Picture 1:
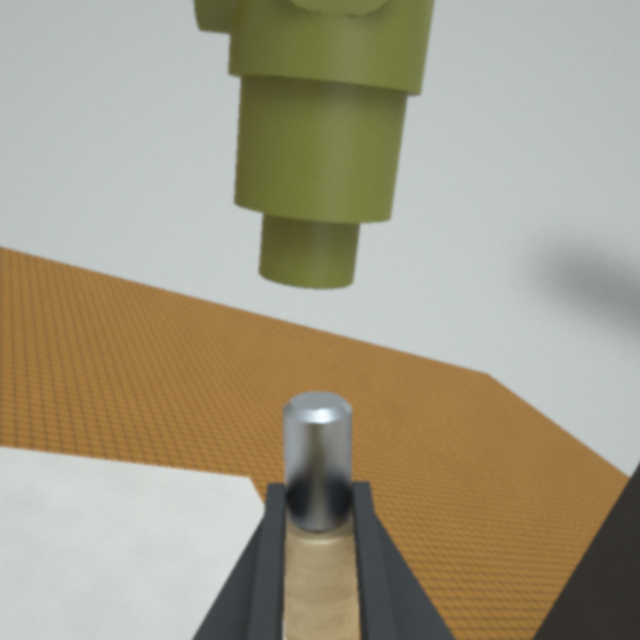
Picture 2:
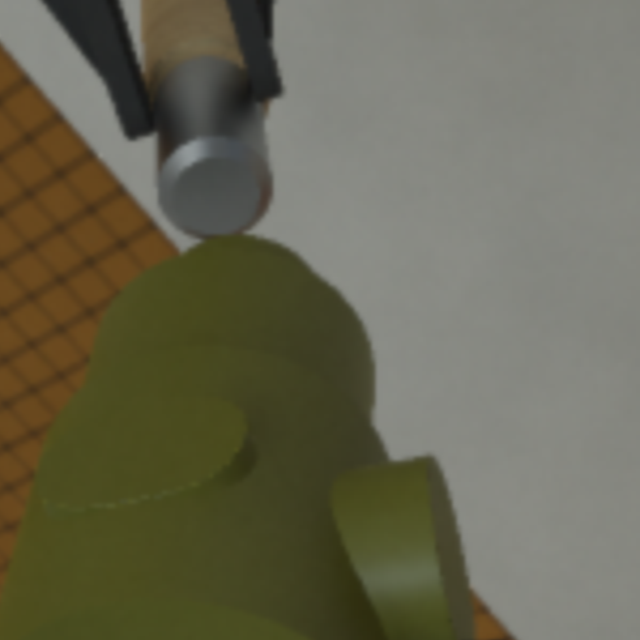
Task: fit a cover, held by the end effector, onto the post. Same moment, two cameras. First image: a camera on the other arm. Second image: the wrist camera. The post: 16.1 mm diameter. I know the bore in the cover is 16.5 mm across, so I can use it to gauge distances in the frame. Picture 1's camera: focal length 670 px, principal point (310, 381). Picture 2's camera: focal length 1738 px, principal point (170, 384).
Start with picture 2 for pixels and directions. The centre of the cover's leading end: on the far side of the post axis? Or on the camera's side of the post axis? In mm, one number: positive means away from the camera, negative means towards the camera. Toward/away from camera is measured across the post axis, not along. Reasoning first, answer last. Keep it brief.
Picture 2: leading end at (241, 306), post at (215, 196)
Picture 1: leading end at (306, 277), post at (316, 400)
Let g be the gap along the axis, d the offset away from picture 2's camera, and s the offset to the right in picture 2
s ≈ 1.9 mm
In picture 2 it looks 13.7 mm out along the axis: 0.47 g + 0.88 d - 0.01 s = 13.7
In picture 1 it looks 26.6 mm out along the axis: 0.93 g + 0.35 d + 0.07 s = 26.6
Solving: g = 28.3 mm, d = 0.5 mm
Final answer: 0.5
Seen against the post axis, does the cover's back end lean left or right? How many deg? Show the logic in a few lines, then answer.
Leading end at (241, 306)
50 mm back along its center line: (205, 568)
If it were straight, that would be at (269, 568)
The difference has a component of 63.2 px left
At about 10.07 px/mm, that's 63.2 / 10.07 = 6.3 mm
Its back end leans asin(6.3 / 50) = 7° that way, so its leading end points right
Final answer: left, 7°
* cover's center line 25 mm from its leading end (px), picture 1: (317, 156)
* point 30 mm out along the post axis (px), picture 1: (313, 269)
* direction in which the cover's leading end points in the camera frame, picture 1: [-0.10, 0.93, 0.36]
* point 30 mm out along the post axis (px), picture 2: (226, 311)
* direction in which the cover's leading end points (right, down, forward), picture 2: [0.10, -0.56, 0.82]
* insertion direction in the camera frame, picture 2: [-0.02, -0.56, 0.83]
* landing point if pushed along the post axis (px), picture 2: (230, 199)
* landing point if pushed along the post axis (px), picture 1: (309, 399)
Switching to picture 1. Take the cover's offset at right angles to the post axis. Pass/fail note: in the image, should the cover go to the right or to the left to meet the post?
To the right
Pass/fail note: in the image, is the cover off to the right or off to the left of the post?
Off to the left
